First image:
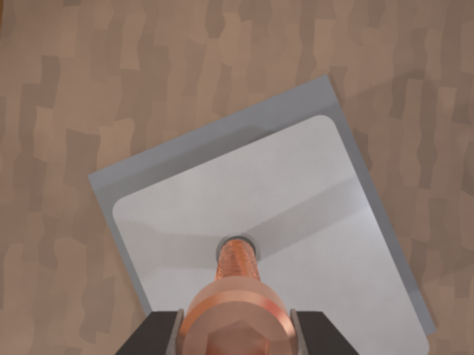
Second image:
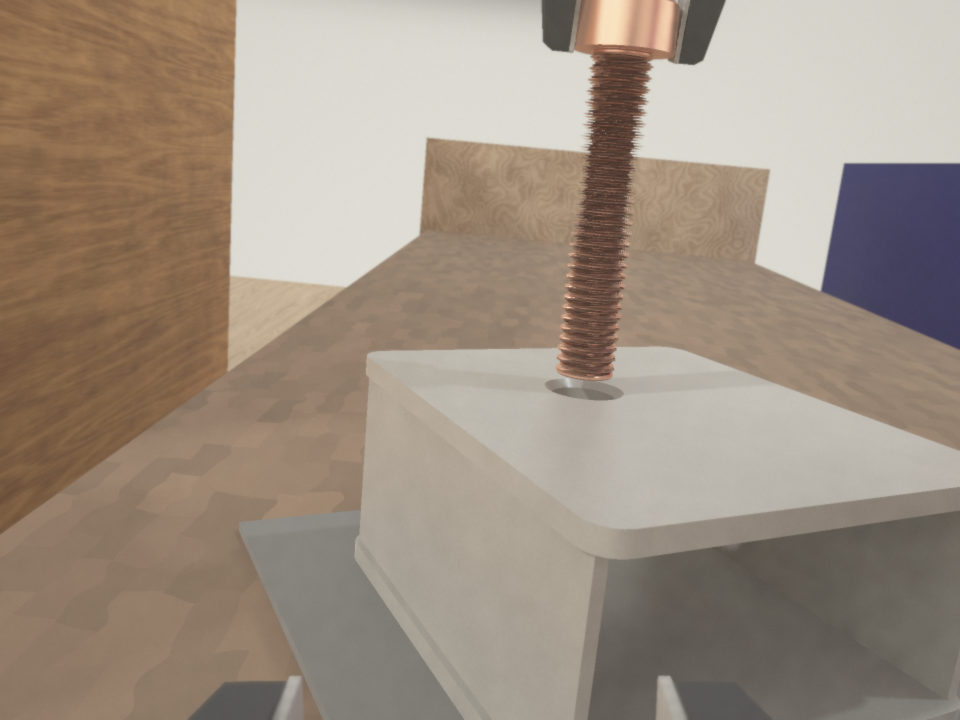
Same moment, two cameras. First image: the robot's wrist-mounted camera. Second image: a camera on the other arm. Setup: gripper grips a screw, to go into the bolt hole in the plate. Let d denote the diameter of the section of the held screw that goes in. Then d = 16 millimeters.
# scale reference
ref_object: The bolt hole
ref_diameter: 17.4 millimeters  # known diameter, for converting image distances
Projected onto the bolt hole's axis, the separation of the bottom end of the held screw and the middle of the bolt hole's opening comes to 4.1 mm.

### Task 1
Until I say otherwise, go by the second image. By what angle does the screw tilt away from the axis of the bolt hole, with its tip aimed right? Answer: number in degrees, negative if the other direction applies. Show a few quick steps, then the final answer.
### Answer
Tip at [584, 373]
50 mm back along its center line: [607, 183]
If it were straight, that would be at [607, 184]
The difference has a component of 0.2 px left
At about 3.96 px/mm, that's 0.2 / 3.96 = 0.1 mm
Its rear end leans asin(0.1 / 50) = 0° that way
So: 0

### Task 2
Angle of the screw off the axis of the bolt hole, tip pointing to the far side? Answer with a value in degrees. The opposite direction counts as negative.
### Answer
0
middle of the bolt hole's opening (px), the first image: [238, 254]
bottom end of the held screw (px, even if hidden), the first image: [237, 255]
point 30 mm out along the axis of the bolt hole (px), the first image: [238, 270]
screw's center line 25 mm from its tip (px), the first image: [237, 269]
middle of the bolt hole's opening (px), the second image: [584, 389]
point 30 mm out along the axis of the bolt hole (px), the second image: [597, 278]
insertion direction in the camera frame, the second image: [-0.09, 0.97, 0.23]
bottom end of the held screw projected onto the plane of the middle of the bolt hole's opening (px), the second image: [582, 388]
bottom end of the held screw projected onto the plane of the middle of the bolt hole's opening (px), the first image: [237, 253]

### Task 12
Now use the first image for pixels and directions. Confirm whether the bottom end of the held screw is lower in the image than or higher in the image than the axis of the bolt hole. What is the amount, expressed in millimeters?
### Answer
higher, 0.3 mm
